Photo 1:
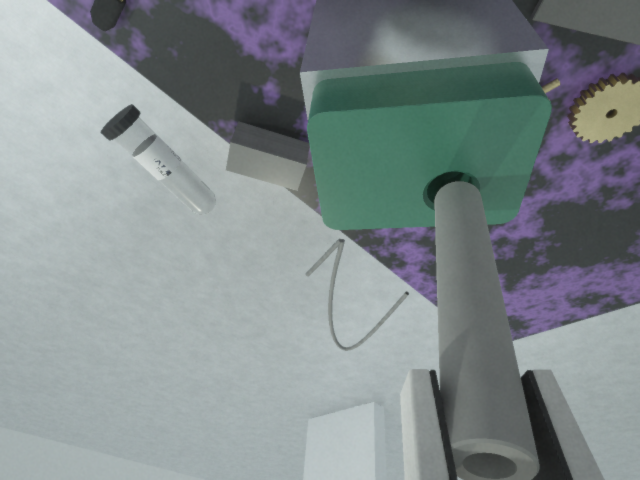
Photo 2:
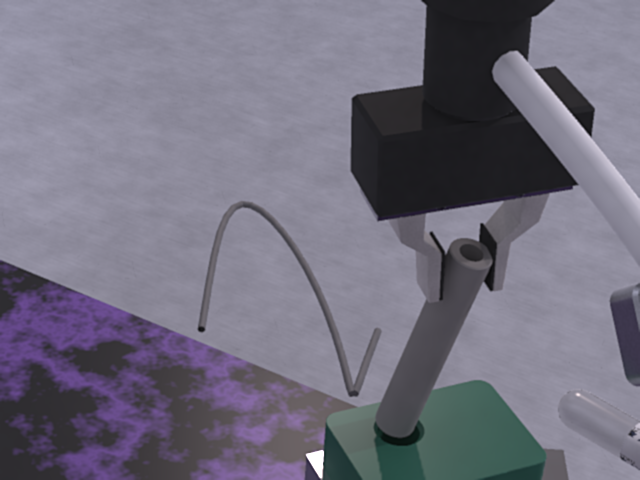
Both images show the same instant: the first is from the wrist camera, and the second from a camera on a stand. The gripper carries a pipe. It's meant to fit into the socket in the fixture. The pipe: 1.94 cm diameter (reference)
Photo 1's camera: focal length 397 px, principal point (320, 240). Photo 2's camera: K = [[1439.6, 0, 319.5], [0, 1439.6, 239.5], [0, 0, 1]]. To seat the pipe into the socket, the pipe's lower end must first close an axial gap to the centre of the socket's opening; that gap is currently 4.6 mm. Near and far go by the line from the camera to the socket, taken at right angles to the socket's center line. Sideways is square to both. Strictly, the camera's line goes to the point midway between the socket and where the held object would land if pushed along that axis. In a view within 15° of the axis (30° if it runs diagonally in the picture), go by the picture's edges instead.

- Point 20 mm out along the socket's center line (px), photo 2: (403, 396)

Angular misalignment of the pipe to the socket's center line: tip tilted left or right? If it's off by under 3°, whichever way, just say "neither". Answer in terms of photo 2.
Left
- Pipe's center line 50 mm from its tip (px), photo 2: (426, 351)
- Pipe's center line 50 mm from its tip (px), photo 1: (466, 275)
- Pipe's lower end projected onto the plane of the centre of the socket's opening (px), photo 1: (455, 194)
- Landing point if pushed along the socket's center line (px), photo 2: (393, 428)
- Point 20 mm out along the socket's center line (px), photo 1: (458, 225)
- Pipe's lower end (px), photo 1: (457, 201)
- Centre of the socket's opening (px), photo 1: (451, 192)
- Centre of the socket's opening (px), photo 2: (399, 429)

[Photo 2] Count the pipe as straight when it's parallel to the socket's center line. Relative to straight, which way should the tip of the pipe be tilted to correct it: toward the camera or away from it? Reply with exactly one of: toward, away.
toward

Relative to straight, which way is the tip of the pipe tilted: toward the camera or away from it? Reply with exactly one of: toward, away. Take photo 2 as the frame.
away
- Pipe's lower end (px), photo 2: (394, 421)
